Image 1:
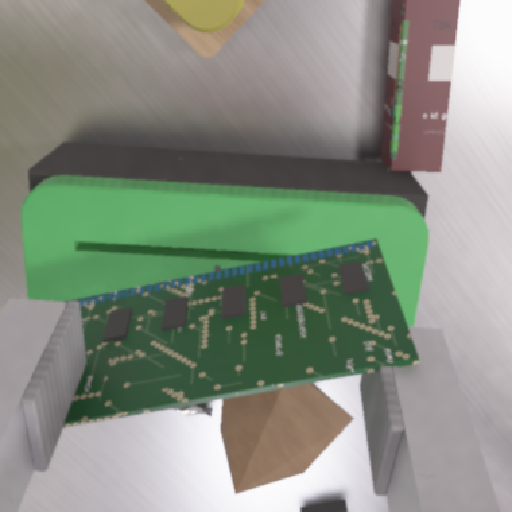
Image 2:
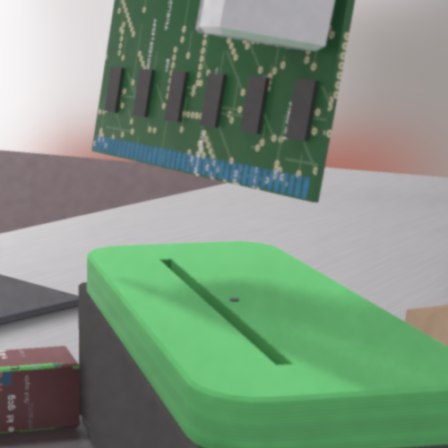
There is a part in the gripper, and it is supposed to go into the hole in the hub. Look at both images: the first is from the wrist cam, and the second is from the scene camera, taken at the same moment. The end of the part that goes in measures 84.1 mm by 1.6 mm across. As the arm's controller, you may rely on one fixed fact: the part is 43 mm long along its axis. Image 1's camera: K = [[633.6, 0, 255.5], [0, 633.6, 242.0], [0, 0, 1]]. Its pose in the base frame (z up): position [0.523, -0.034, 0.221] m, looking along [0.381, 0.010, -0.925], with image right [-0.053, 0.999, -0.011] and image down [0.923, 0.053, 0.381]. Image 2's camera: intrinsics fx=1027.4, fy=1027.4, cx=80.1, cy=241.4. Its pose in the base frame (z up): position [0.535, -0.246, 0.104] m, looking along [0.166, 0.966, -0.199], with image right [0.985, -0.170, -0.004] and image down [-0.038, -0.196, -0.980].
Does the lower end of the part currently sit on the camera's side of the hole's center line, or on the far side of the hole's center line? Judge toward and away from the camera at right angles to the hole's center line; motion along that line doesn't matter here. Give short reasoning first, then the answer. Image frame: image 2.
Image 2: leading end at (185, 172), hole at (213, 301)
Image 1: leading end at (212, 273), hole at (218, 254)
Let g be the gap along the axis, d the offset away from image 2's camera, and s the offset to the right in image 2
s ≈ -6.5 mm
In image 2 it looks 26.3 mm out along the axis: 0.97 g + 0.25 d = 26.3
In image 1 it looks -0.7 mm across the axis (right is positive): 0.99 d - 0.17 s = -0.7
Solving: g = 27.6 mm, d = -1.8 mm
Answer: camera's side
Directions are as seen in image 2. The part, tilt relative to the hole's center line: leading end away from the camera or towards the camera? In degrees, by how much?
towards, 5°
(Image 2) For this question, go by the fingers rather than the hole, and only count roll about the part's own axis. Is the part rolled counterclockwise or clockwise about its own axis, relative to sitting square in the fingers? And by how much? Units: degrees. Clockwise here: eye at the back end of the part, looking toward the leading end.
counterclockwise, 16°
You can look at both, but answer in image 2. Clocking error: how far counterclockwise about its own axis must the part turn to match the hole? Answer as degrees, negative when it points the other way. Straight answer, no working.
-16
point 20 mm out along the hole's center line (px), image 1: (213, 284)
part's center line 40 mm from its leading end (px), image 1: (205, 388)
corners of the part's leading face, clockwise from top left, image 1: (61, 301), (368, 239), (369, 244), (63, 306)
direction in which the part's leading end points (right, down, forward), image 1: [-0.02, -0.53, 0.85]
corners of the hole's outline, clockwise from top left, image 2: (160, 259), (171, 259), (292, 362), (275, 363)
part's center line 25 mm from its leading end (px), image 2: (205, 50)
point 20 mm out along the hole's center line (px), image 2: (216, 208)
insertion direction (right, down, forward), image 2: [0.00, 0.98, 0.20]
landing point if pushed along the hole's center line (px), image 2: (183, 303)
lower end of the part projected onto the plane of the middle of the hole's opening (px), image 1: (219, 233)
